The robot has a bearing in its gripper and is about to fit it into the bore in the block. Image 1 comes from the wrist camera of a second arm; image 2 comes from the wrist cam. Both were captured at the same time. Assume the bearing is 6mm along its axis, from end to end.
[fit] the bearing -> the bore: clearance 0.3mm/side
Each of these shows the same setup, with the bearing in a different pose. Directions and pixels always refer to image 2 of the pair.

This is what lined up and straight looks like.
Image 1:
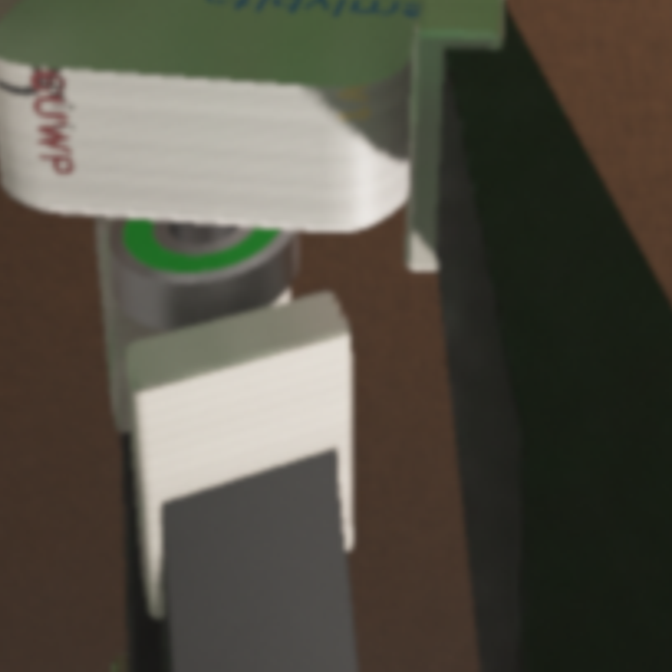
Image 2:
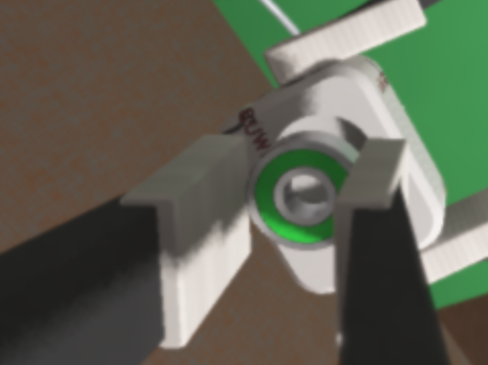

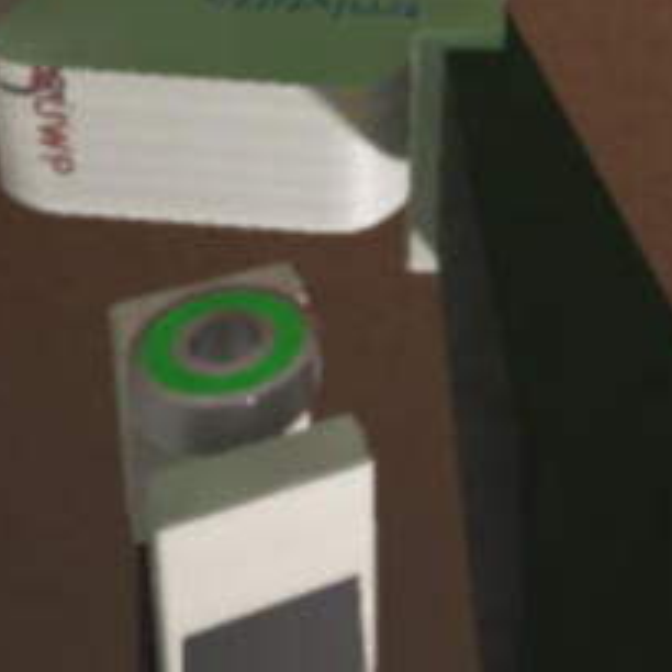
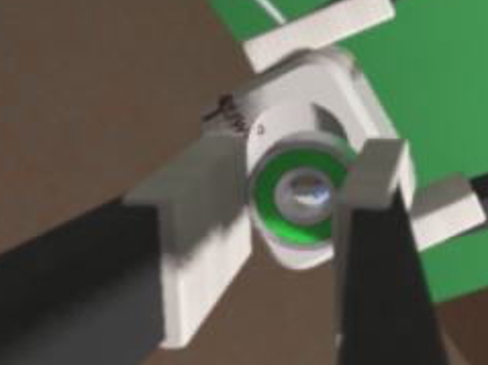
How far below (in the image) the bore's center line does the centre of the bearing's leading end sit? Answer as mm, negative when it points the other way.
0.6

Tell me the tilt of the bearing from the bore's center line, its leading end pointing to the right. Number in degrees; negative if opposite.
-3
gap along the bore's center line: 20.1 mm

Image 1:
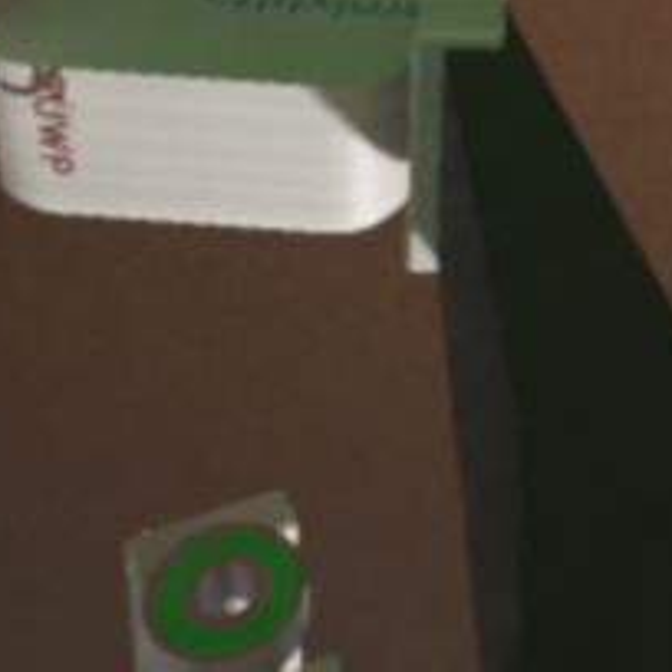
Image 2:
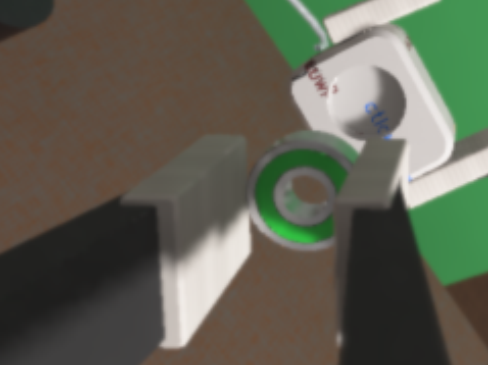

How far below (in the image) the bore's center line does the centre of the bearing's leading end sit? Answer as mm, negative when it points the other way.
0.0

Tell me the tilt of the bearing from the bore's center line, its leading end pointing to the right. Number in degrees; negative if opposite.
0
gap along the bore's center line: 61.8 mm

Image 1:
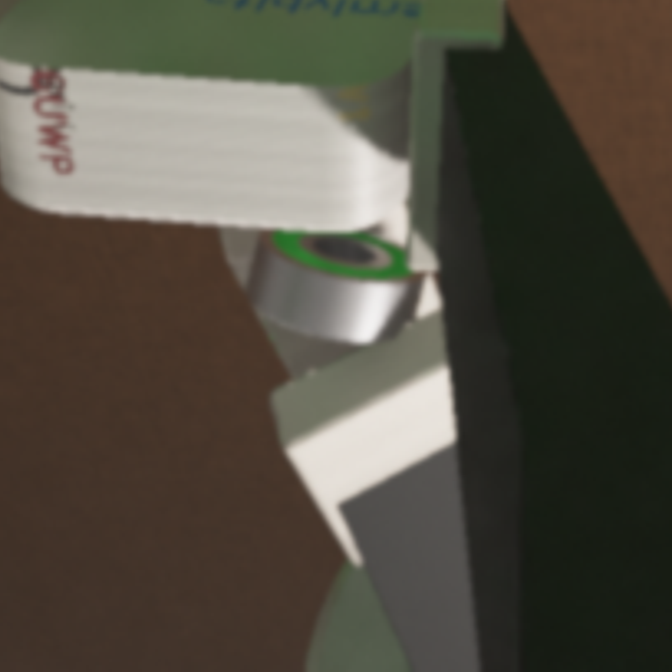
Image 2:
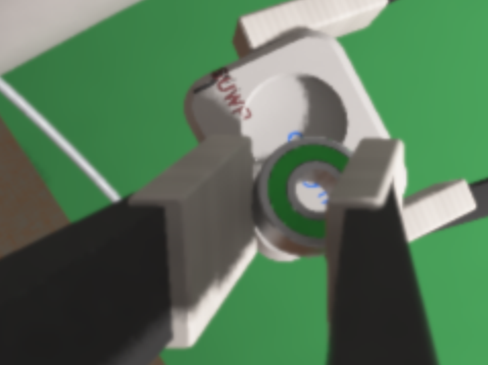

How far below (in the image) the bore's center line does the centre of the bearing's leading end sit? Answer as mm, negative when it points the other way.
14.3

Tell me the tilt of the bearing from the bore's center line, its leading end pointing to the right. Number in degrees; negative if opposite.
-14
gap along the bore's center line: 15.9 mm

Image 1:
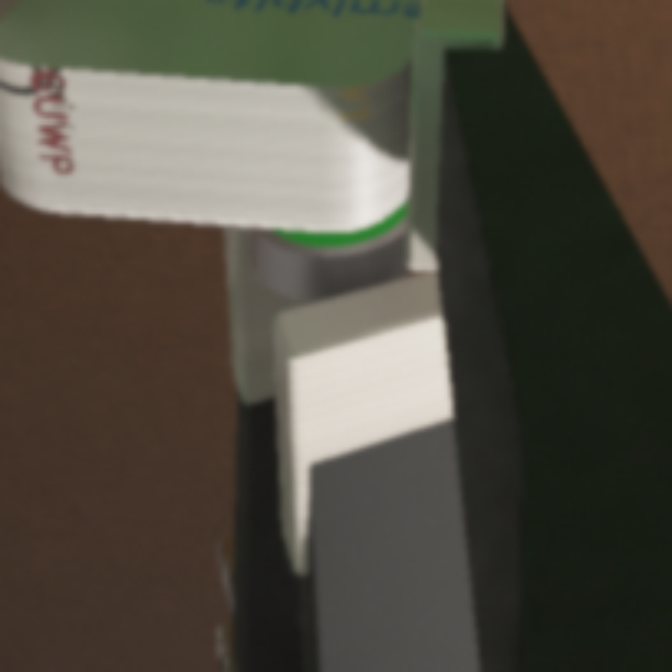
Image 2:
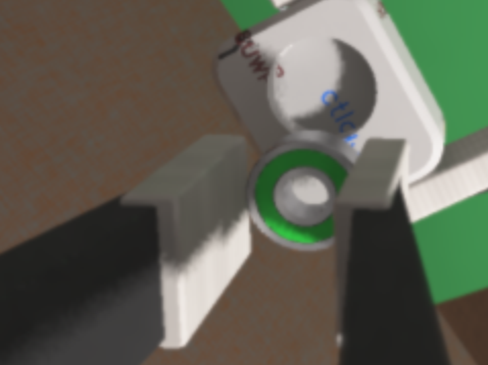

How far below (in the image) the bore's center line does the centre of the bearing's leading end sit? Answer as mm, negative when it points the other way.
14.1

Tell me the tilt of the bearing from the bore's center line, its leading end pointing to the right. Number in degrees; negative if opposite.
0
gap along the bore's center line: 10.7 mm
